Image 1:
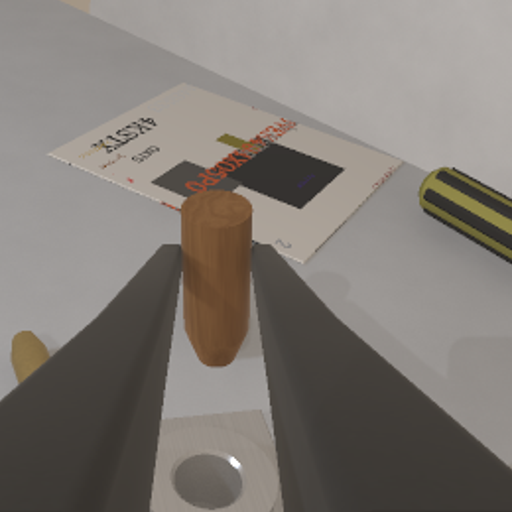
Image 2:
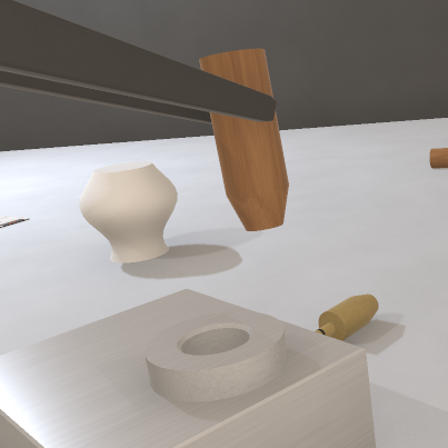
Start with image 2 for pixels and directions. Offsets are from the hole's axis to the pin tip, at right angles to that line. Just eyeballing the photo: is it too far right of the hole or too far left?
It's too far right.
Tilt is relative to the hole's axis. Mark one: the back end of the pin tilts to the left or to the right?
left
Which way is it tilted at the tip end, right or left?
right
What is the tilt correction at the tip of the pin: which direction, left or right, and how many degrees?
Left, 2°
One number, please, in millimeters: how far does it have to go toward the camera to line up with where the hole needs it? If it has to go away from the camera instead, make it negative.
+5.5 mm
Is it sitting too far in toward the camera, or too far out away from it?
Too far out away from it
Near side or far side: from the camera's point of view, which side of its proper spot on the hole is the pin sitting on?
Far side
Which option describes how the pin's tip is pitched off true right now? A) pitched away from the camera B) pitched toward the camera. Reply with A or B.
B
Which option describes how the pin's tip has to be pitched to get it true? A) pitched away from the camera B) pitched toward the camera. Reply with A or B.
A
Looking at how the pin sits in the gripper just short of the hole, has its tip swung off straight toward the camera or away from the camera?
Its tip has swung 6° toward the camera.
